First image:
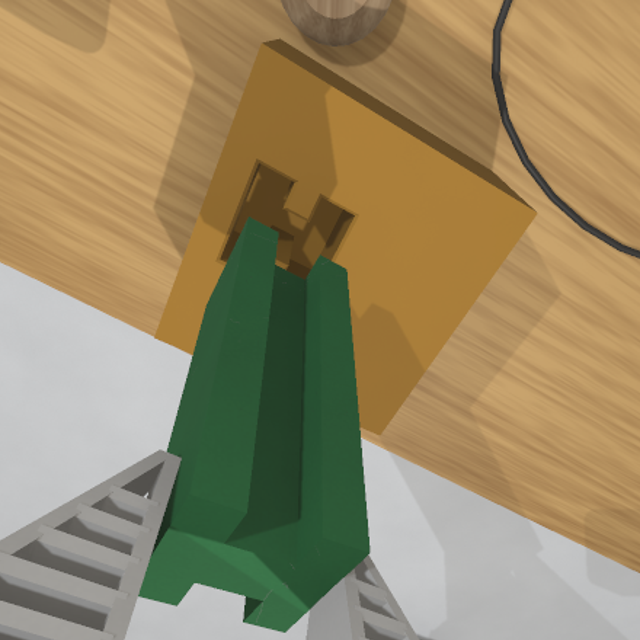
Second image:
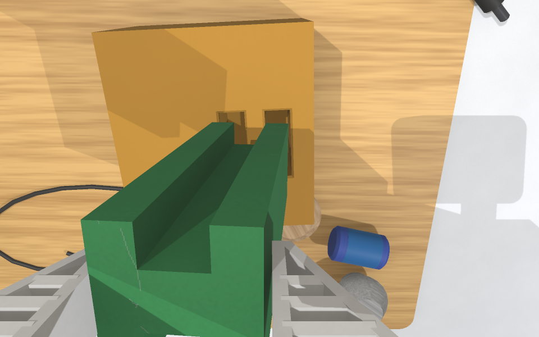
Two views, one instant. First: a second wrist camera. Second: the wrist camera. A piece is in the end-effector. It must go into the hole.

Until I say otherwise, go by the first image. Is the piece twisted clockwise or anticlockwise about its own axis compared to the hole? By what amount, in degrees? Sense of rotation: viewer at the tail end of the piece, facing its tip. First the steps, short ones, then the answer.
Across its tip, its midline runs from (226, 263) to (320, 309)
Matched to the hole, that would run from (225, 265) to (321, 308)
So it's rolled about 3° clockwise
=> 3° clockwise

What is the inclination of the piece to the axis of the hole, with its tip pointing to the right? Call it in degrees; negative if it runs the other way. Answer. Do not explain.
-3

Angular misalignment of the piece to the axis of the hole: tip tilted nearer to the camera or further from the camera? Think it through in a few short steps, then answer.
Tip at (275, 287)
50 mm back along its center line: (263, 400)
If it were straight, that would be at (255, 375)
The difference has a component of 23.5 px further from the camera
At about 3.88 px/mm, that's 23.5 / 3.88 = 6.1 mm
Its tail end leans asin(6.1 / 50) = 7° that way, so its tip points nearer to the camera
=> nearer

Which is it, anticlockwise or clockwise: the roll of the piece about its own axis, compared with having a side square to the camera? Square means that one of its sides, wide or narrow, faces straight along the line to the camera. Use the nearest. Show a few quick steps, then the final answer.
Across its tip, its midline runs from (226, 263) to (320, 309)
Square to the camera, that would run from (222, 279) to (326, 294)
So it's rolled about 21° clockwise
=> clockwise

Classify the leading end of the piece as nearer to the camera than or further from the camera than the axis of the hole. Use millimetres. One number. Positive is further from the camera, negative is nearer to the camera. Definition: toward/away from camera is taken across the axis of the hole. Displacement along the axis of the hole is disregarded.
4.7

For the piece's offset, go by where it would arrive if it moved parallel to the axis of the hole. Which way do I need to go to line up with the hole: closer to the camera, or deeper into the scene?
Closer to the camera.
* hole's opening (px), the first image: (285, 238)
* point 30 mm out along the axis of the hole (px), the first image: (278, 271)
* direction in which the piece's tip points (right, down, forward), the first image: [-0.02, -0.69, 0.72]
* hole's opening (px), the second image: (256, 145)
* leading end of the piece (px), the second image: (250, 159)
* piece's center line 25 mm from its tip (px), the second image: (240, 178)
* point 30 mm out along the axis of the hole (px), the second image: (253, 170)
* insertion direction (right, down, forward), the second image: [0.00, -0.38, 0.92]
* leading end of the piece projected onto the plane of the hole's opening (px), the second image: (253, 136)
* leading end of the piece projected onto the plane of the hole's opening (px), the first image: (283, 253)

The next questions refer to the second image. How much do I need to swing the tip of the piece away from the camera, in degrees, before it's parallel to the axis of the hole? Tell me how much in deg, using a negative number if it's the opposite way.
-5

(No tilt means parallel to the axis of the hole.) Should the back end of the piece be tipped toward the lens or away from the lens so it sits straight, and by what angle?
Away from the lens, 5°

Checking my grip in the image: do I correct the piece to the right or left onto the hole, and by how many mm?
Right, 1.9 mm

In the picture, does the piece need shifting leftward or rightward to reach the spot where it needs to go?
It needs shifting rightward.
